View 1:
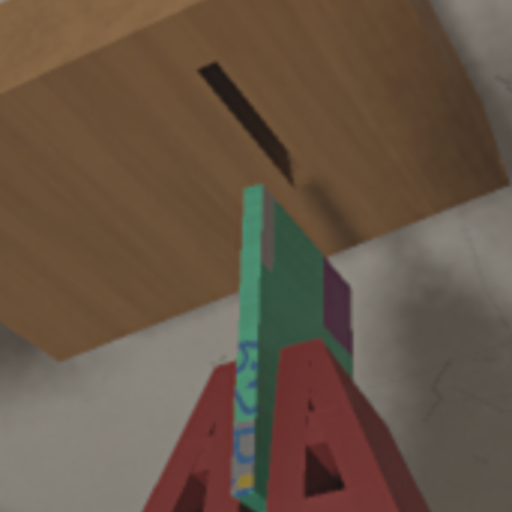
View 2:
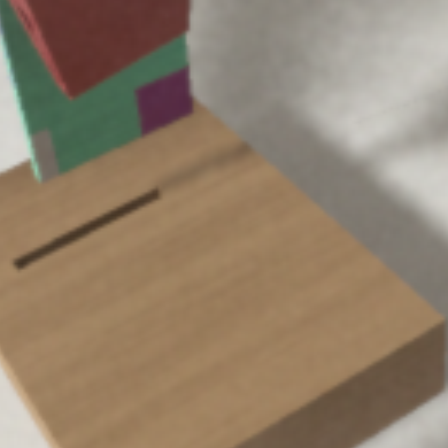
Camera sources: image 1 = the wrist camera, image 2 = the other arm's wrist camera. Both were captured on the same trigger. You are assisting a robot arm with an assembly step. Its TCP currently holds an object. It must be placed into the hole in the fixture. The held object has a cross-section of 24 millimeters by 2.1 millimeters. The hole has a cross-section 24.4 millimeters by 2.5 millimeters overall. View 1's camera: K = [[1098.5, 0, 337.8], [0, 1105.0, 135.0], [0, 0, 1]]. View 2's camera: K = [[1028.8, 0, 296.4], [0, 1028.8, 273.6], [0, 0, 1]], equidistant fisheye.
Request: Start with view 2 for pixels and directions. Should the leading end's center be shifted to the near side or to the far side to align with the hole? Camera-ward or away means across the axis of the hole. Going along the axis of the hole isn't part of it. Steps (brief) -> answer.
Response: View 2: leading end at x=115, y=144, hole at x=89, y=227
View 1: leading end at x=301, y=239, hole at x=258, y=129
Let g be the gap along the axis, d the offset away from view 2's camera, and s the offset to the right in view 2
s ≈ 6.9 mm
In view 2 it looks 9.9 mm out along the axis: 0.77 g + 0.64 d - 0.02 s = 9.9
In view 1 it looks 2.9 mm across the axis (right is positive): 0.99 d + 0.1 s = 2.9
Solving: g = 11.2 mm, d = 2.2 mm
Answer: Near side
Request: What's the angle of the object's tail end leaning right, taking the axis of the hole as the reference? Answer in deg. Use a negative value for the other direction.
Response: 3
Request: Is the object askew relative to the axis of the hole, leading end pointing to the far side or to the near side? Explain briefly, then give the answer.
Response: Leading end at x=115, y=144
10 mm back along its center line: x=106, y=91
If it were straight, that would be at x=100, y=85
The difference has a component of 6.2 px to the near side
At about 4.0 px/mm, that's 6.2 / 4.0 = 1.6 mm
Its tail end leans asin(1.6 / 10) = 9° that way, so its leading end points to the far side
Answer: Far side
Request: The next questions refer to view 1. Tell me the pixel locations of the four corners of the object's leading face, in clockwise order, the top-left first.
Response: x=244, y=186, x=262, y=182, x=351, y=286, x=335, y=289
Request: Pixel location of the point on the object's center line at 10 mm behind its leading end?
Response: x=301, y=321
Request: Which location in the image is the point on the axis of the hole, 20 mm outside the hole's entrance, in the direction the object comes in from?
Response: x=280, y=277
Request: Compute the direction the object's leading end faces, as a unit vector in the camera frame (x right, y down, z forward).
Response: [-0.01, -0.80, 0.60]
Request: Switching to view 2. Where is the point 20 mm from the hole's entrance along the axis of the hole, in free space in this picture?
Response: x=54, y=116
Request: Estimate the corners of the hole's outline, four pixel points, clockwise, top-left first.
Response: x=11, y=261, x=158, y=186, x=166, y=195, x=18, y=270
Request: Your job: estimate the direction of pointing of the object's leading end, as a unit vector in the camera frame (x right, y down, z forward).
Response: [0.00, 0.61, 0.79]
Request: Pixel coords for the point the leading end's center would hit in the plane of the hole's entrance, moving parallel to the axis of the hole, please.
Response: x=132, y=204
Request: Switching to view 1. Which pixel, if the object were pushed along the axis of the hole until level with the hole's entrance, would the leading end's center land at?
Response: x=288, y=163
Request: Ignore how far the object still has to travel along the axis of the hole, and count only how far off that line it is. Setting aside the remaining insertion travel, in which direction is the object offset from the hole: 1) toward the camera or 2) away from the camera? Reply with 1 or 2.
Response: 2
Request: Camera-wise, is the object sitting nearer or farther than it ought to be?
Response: farther
